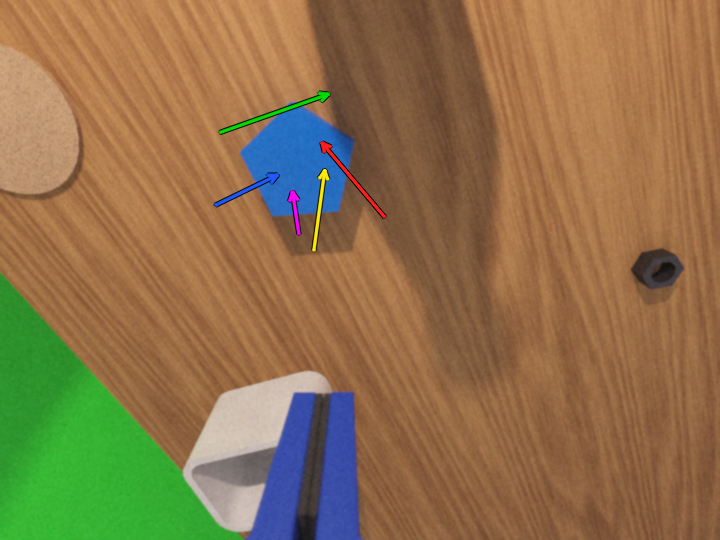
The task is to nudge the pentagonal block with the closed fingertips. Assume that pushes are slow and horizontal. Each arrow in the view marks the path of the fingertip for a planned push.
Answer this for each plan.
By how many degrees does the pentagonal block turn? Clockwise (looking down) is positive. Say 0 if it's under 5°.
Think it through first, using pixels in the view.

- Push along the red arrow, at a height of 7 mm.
Center of mass: [302, 164]
Path: [384, 216] to [322, 143]
Looking along the push, its line passes 18 mm right of the center of mass.
Pushing on the right turns it counterclockwise.
Answer: -25
